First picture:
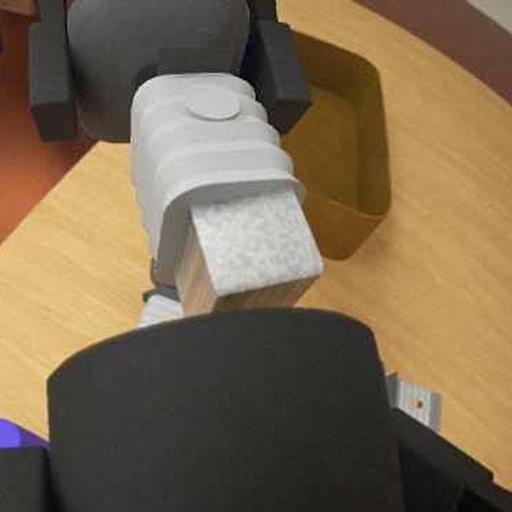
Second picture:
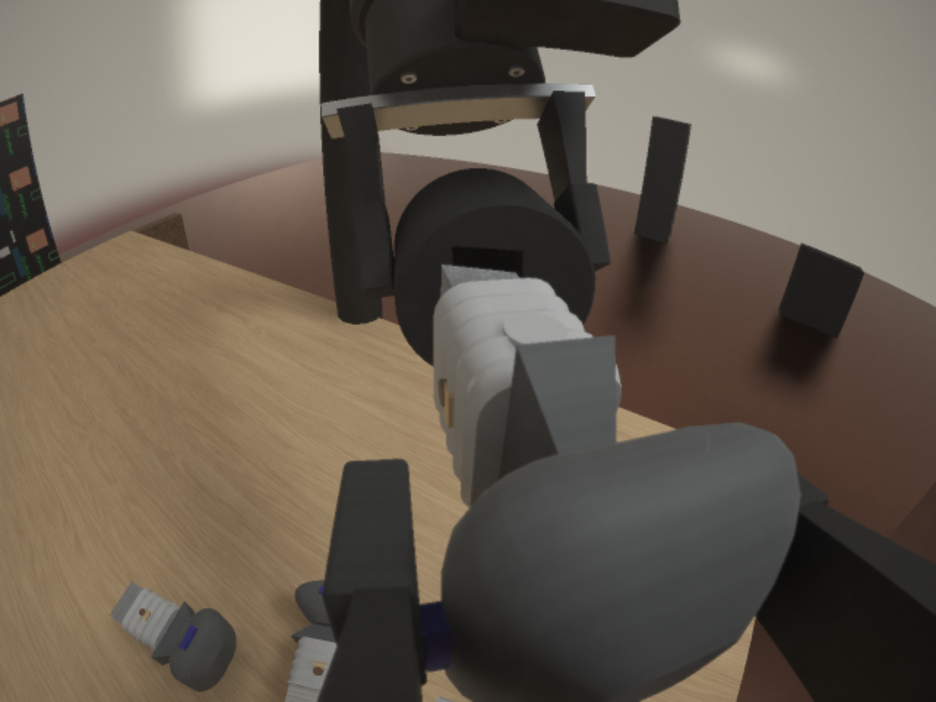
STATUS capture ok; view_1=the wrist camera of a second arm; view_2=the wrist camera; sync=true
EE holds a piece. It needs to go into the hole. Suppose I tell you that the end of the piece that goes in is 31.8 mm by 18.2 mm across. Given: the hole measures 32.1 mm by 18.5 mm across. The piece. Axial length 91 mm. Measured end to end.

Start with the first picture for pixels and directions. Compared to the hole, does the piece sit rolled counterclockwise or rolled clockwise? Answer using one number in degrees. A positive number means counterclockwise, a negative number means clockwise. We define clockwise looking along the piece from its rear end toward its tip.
-6
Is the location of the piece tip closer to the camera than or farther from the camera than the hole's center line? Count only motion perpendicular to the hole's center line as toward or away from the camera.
farther
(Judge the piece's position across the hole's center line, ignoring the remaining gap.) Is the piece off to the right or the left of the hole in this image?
The right
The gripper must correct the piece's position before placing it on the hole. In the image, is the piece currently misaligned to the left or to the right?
To the right
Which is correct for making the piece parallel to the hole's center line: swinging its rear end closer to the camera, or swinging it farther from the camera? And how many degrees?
farther, 2°
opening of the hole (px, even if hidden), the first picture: (229, 365)
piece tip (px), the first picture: (248, 316)
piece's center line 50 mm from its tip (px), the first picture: (182, 124)
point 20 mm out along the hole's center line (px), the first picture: (211, 263)
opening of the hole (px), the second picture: (490, 297)
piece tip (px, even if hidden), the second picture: (475, 318)
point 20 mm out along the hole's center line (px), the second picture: (506, 337)
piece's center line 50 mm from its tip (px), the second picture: (547, 465)
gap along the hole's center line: 9.2 mm
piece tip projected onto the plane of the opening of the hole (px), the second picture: (469, 301)
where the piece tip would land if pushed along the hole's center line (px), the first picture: (257, 364)
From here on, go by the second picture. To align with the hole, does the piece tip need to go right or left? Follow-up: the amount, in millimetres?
right, 5.5 mm
